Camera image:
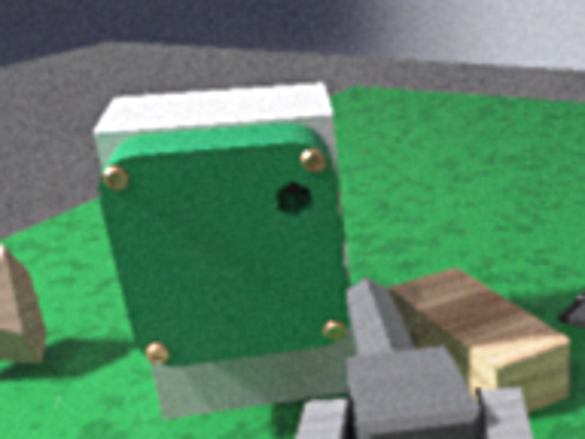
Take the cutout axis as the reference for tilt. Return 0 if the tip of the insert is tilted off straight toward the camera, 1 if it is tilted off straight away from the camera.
1
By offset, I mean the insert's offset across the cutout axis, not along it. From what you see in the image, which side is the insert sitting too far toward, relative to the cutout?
The right
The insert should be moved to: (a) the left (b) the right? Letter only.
a
